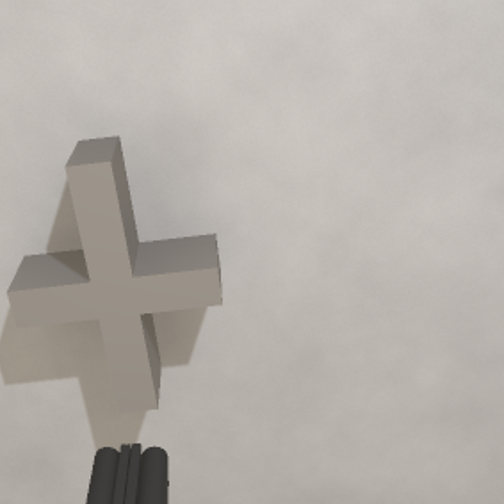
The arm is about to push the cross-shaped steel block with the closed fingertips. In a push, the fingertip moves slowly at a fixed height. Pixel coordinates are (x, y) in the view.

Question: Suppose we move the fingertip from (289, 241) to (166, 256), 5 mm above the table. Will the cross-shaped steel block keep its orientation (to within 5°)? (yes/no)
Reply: yes

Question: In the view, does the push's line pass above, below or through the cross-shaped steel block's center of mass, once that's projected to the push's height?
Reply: Through it
